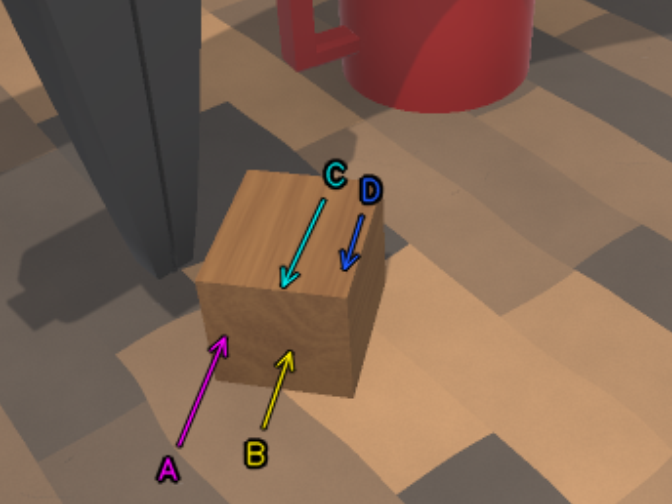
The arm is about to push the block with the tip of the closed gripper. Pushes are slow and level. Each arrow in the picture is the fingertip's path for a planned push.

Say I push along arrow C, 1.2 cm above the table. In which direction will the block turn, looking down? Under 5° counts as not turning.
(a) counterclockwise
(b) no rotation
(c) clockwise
a
